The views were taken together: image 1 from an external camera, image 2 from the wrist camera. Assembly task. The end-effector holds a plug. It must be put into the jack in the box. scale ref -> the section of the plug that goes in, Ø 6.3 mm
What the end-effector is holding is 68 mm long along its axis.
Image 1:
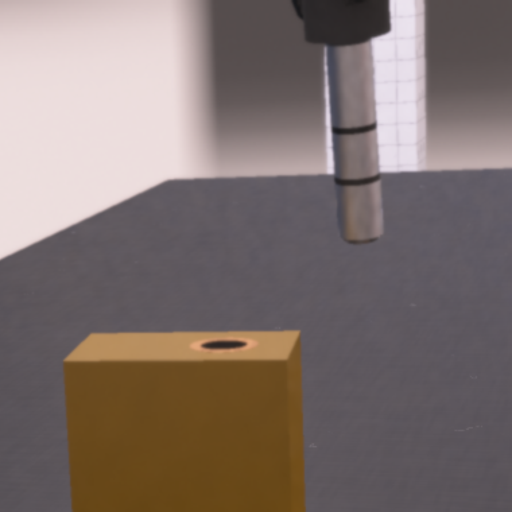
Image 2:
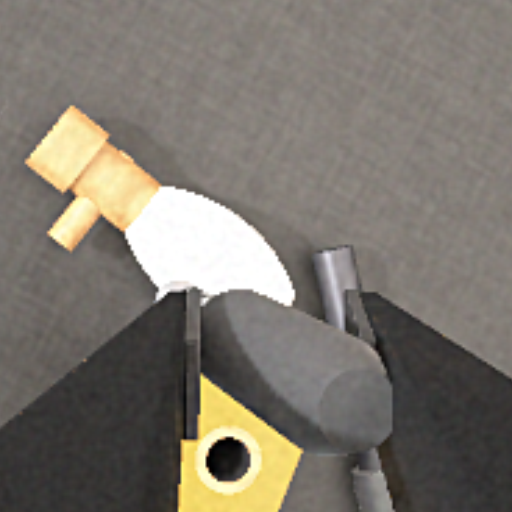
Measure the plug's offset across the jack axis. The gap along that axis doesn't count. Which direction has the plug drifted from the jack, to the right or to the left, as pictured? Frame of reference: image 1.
It has drifted to the right.
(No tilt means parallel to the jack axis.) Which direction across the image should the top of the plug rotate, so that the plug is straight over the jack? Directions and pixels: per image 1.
Right
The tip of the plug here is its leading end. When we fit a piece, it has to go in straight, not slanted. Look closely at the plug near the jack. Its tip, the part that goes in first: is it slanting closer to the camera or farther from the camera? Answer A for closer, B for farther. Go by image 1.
B
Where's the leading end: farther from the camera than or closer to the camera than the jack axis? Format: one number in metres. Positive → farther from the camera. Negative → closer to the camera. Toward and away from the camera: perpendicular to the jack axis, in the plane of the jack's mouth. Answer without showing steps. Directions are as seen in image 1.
+0.015
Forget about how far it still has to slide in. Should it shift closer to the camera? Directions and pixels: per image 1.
Yes
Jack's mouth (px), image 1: (223, 345)
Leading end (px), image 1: (361, 239)
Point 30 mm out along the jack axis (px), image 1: (215, 132)
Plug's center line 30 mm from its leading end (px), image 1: (347, 34)
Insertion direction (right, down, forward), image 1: [0.08, 0.97, 0.21]
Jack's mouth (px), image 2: (228, 459)
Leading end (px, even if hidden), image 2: (176, 301)
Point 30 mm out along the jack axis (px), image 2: (265, 500)
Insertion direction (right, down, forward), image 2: [-0.15, 0.05, 0.99]
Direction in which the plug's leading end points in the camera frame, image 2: [-0.27, -0.03, 0.96]
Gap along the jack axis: 0.012 m
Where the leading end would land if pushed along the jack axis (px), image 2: (166, 297)
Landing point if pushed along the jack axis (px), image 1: (363, 319)
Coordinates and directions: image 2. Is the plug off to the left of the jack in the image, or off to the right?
It's off to the left.
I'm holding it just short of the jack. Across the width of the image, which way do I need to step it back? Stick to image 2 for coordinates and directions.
To the right.
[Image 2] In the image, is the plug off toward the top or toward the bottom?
Top
